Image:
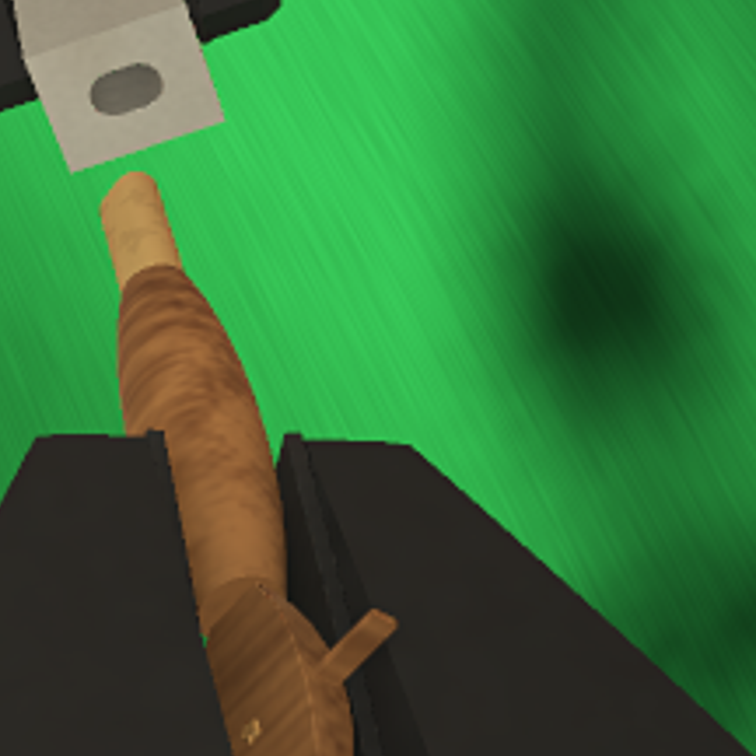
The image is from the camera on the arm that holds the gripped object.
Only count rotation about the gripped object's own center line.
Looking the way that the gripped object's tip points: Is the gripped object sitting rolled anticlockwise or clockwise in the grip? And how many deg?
clockwise, 29°

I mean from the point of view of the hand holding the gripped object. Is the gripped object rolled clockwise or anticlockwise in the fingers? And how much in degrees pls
clockwise, 29°

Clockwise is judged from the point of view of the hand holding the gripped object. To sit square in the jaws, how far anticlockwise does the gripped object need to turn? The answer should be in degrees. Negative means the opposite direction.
29
